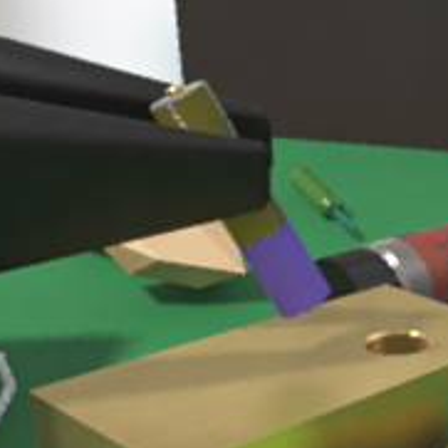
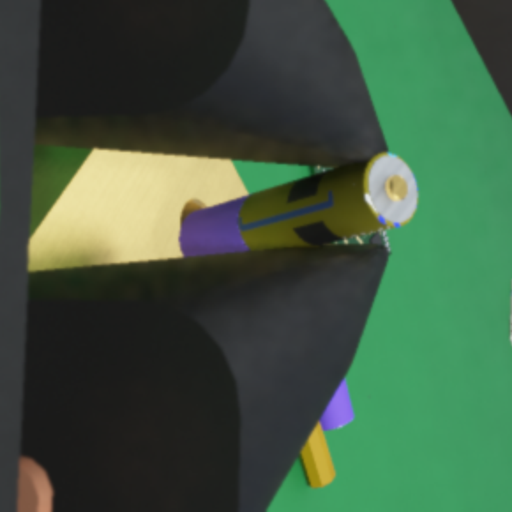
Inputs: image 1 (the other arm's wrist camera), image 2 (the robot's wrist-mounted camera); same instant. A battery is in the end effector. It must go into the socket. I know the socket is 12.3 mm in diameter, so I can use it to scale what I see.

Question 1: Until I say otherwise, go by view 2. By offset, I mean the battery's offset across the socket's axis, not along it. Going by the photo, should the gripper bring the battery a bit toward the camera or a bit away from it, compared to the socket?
A bit away from the camera, 17 mm.
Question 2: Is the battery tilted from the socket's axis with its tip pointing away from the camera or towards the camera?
Away
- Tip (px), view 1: (306, 304)
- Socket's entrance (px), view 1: (397, 342)
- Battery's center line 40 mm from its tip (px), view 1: (190, 114)
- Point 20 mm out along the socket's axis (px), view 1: (394, 246)
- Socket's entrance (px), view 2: (200, 234)
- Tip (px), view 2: (205, 240)
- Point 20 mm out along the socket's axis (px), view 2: (299, 211)
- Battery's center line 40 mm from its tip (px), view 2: (373, 194)
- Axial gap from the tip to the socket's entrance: 10 mm
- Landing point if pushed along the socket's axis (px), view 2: (151, 253)
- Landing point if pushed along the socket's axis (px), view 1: (309, 352)
